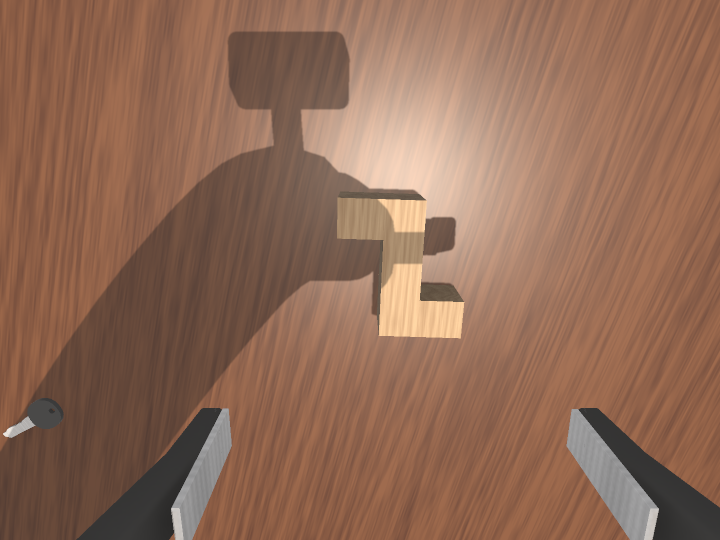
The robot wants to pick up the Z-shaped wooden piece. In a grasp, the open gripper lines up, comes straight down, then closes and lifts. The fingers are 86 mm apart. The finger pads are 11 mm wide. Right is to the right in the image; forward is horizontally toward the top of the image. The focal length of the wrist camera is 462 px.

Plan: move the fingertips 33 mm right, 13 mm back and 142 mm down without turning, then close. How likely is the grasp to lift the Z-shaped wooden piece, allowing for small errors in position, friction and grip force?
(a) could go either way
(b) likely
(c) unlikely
b

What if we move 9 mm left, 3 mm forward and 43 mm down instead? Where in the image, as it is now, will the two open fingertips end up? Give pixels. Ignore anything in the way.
(238, 345) and (489, 345)

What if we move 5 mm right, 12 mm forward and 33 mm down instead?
(273, 332) and (544, 332)
